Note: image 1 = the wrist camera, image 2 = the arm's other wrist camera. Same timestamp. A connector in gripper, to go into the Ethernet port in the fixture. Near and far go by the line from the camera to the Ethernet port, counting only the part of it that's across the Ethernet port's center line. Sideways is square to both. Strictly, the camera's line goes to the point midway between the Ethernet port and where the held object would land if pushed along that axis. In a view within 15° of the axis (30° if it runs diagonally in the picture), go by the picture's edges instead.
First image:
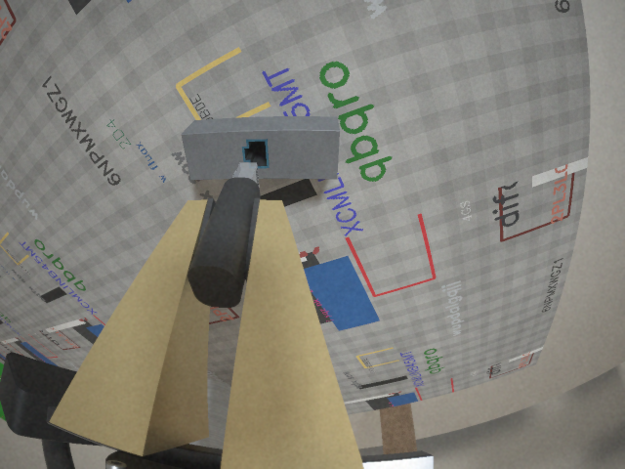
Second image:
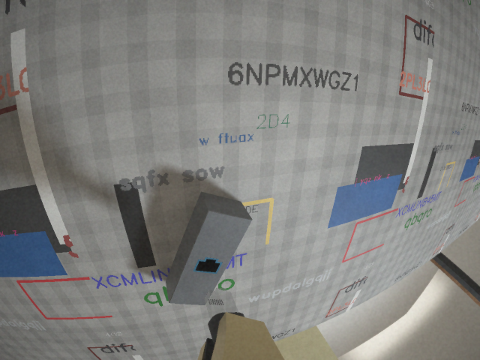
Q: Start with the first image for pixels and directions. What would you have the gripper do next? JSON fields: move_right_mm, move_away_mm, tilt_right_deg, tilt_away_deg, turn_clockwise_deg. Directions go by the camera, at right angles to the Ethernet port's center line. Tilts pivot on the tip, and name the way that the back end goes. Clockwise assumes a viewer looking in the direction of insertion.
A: {"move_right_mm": 0.1, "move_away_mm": 0.1, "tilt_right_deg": 0, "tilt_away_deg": 0, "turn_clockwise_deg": 0}
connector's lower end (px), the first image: (249, 175)
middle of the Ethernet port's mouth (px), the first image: (257, 154)
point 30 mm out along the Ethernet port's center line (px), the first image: (244, 189)
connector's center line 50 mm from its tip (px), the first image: (219, 269)
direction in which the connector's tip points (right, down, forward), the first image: [0.01, -0.64, 0.76]
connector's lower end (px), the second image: (217, 294)
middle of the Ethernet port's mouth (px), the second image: (207, 266)
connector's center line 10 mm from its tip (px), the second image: (222, 310)
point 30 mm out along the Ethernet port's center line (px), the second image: (222, 311)
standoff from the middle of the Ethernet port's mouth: 19.6 mm
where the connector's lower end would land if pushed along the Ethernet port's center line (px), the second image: (208, 266)
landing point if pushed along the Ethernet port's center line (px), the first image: (257, 153)
